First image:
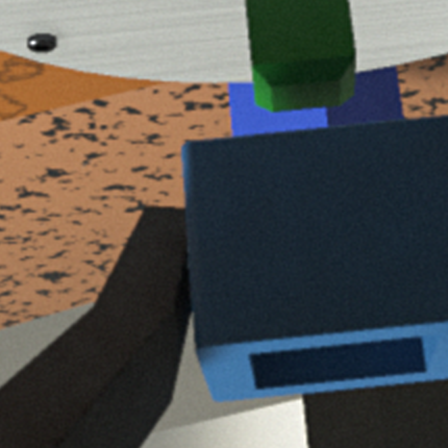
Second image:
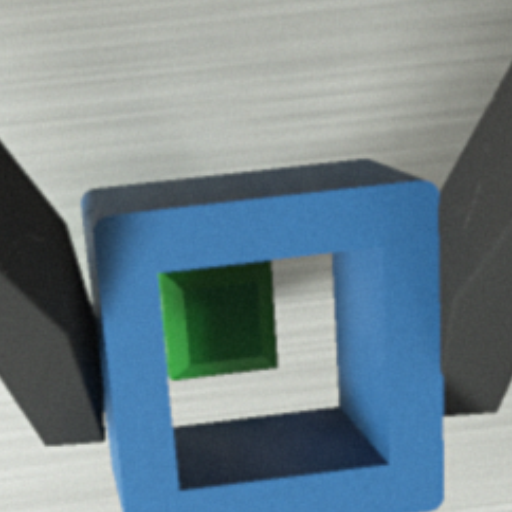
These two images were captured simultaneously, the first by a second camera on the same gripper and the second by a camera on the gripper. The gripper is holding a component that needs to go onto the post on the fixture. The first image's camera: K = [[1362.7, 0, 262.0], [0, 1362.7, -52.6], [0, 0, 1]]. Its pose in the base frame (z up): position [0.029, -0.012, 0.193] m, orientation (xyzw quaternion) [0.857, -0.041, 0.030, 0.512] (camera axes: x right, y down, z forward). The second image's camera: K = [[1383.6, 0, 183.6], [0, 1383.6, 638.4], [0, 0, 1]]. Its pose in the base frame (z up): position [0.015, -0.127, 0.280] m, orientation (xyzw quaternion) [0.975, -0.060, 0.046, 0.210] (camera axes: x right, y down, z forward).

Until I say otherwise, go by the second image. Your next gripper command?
It's lined up and straight, so slide it straight on.
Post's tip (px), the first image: (306, 96)
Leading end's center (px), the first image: (320, 172)
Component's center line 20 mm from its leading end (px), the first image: (342, 357)
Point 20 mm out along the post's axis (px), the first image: (326, 269)
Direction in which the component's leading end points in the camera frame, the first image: [-0.09, -0.88, 0.47]
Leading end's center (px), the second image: (240, 324)
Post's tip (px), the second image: (223, 323)
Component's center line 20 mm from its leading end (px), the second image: (276, 370)
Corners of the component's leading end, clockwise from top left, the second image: (78, 189), (378, 156), (387, 446), (113, 481)
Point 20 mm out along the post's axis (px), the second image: (253, 366)
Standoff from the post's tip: 9.7 mm
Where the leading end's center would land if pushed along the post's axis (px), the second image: (226, 306)
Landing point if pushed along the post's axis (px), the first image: (310, 90)

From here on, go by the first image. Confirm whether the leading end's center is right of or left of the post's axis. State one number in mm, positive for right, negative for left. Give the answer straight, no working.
0.6

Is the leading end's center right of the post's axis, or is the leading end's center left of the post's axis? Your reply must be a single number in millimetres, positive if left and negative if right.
-0.6
